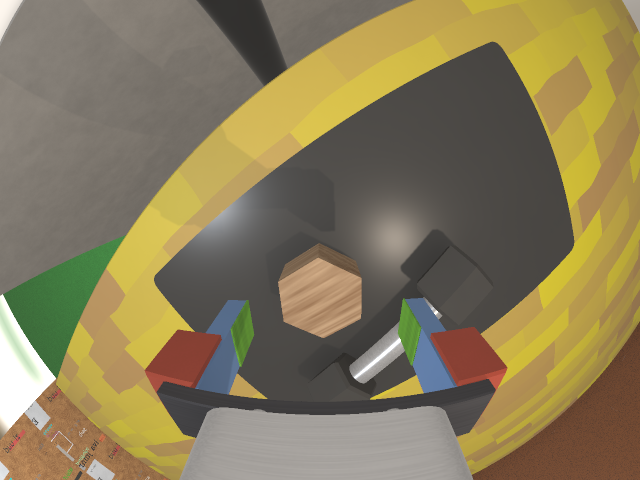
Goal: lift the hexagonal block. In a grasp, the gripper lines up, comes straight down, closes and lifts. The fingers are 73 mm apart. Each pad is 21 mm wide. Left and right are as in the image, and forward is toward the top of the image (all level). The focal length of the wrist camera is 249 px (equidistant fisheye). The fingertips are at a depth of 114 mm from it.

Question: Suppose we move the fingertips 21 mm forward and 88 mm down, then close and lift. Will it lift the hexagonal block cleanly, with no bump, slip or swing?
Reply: No.

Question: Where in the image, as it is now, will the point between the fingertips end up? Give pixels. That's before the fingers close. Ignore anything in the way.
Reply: [325, 231]

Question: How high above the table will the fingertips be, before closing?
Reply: 13 mm
